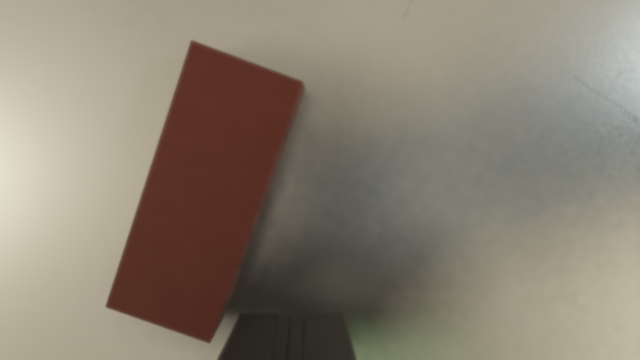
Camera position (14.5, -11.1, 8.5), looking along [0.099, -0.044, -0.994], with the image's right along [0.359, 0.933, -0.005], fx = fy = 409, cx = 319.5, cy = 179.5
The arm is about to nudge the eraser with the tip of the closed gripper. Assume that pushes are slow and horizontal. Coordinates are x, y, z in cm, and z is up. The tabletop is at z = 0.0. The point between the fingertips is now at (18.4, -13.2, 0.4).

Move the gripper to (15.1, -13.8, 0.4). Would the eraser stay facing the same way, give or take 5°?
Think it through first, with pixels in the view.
The push goes from (292, 348) to (206, 212).
In the view, it goes mostly up.
The center of mass is at (209, 193).
The push's line passes left of the center of mass.
Pushing up, left of the center of mass, turns it clockwise.
Answer: No.

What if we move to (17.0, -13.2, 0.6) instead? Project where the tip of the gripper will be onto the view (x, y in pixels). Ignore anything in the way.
(266, 289)
